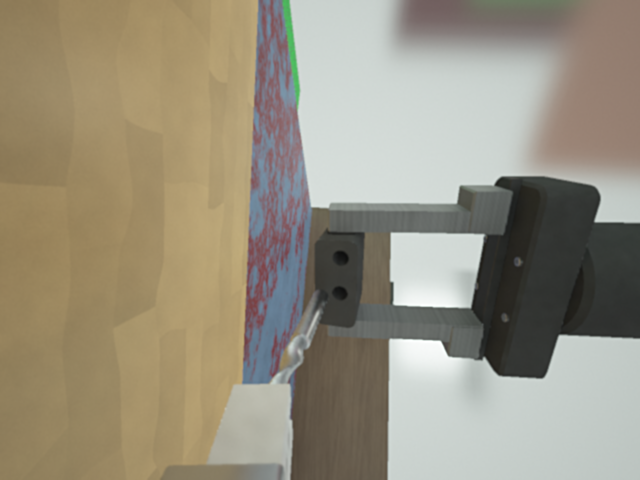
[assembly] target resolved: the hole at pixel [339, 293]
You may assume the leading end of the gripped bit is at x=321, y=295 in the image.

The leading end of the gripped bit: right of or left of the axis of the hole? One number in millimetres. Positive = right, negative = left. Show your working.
Leading end at x=321, y=295, hole at x=339, y=293
Gap along the axis ≈ 4.3 mm
Pushed straight in, it lands at x=323, y=291
Its miss has a component of 16.0 px left
Scale that way ≈ 1.75 px/mm
Offset = 16.0 / 1.75 = 9.1 mm
Answer: -9.1
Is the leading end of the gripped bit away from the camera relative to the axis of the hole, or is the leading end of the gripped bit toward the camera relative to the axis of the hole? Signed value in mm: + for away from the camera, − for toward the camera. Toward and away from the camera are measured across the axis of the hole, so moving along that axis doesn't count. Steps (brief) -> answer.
Leading end at x=321, y=295, hole at x=339, y=293
Gap along the axis ≈ 4.3 mm
Pushed straight in, it lands at x=323, y=291
Its miss has a component of 5.5 px away from the camera
Scale that way ≈ 1.51 px/mm
Offset = 5.5 / 1.51 = 3.6 mm
Answer: 3.6
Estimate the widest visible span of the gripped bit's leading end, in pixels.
12 px
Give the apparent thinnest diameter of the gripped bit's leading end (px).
11 px
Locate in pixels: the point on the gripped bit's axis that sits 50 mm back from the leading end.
x=294, y=353
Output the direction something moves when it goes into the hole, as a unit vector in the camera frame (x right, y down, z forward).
[0.25, -0.32, 0.91]
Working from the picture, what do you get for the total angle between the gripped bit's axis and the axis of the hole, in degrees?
1°
